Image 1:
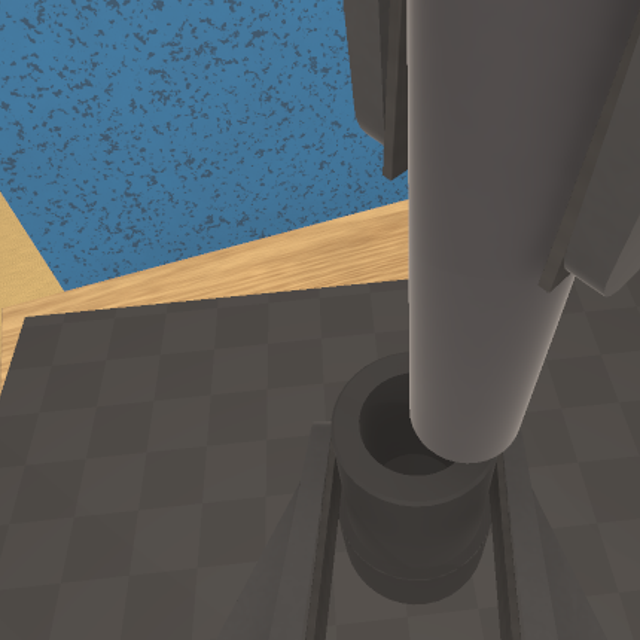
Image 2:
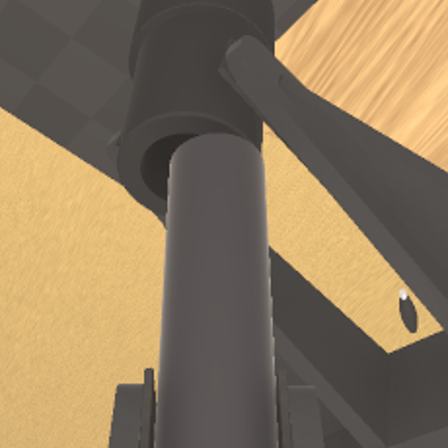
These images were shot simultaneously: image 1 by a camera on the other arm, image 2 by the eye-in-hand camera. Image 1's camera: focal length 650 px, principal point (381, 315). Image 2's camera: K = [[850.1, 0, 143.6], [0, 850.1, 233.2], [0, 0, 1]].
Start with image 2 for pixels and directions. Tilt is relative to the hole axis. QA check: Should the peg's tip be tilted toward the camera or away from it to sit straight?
The tip should be tilted 3° away from the camera.

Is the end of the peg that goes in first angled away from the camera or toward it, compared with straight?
toward

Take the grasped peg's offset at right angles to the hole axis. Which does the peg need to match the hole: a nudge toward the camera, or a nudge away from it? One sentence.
It needs a nudge away from the camera.

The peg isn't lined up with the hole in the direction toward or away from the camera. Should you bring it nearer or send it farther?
Farther

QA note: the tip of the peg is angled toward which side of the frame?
Left

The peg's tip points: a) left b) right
a
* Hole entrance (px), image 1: (415, 421)
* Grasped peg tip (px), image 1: (465, 409)
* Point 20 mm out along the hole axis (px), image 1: (417, 323)
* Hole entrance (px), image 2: (188, 171)
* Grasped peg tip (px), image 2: (216, 168)
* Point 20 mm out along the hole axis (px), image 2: (175, 277)
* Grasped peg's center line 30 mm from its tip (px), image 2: (216, 357)
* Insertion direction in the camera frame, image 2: [0.11, -0.71, 0.69]
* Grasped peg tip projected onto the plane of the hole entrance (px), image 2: (218, 151)
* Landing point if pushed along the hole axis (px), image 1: (463, 423)

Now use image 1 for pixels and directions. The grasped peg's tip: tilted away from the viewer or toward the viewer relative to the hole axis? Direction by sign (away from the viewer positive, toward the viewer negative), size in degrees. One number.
4

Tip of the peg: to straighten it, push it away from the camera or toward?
Toward
